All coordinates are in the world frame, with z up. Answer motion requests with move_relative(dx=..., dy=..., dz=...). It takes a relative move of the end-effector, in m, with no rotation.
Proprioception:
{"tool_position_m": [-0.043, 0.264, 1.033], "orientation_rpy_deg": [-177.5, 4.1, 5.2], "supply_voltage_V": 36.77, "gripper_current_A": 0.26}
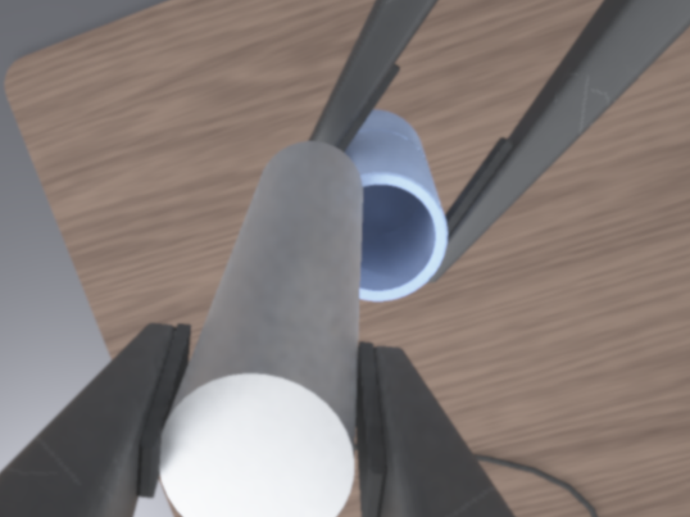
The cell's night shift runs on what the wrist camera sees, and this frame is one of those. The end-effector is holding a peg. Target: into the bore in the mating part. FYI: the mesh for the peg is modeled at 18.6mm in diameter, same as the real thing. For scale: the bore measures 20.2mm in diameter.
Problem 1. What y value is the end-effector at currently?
0.264

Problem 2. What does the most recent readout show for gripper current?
0.26 A
